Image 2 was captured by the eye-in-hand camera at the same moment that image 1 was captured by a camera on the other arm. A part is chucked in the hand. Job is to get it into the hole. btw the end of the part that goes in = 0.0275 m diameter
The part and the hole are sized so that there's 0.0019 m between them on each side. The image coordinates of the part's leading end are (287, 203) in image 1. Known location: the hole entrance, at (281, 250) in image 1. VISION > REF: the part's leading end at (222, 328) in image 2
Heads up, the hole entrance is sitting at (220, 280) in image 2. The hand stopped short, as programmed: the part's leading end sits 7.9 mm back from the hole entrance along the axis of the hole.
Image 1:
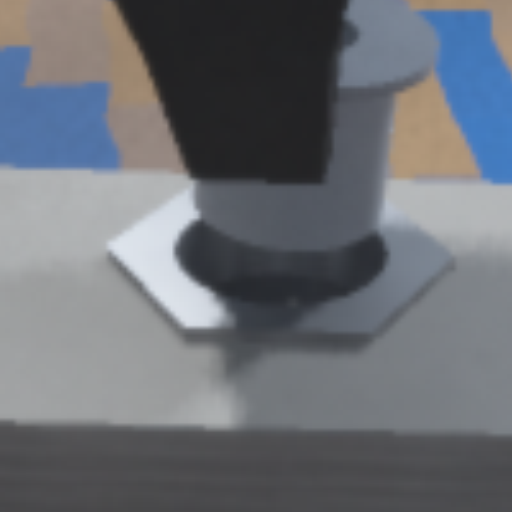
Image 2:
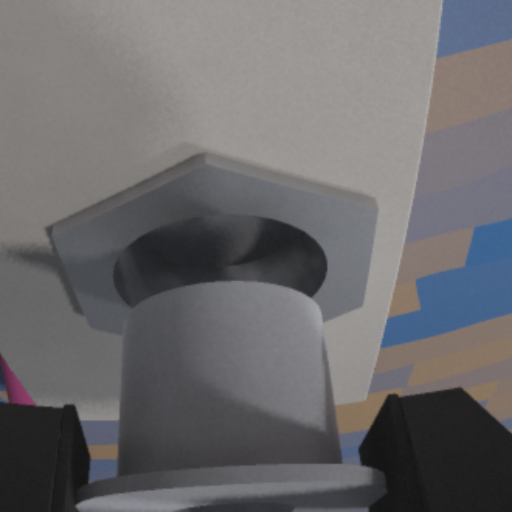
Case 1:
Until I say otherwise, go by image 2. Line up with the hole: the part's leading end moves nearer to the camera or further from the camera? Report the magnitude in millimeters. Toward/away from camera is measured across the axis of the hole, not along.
0.7 mm nearer
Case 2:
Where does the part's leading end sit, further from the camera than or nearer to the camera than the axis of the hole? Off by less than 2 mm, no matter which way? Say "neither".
neither
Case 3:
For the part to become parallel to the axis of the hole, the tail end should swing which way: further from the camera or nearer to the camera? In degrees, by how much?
4° nearer
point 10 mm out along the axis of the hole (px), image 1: (282, 189)
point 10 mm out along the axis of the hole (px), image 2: (223, 338)
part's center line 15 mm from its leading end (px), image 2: (227, 426)
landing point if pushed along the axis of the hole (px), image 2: (220, 283)
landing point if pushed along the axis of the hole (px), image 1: (286, 250)
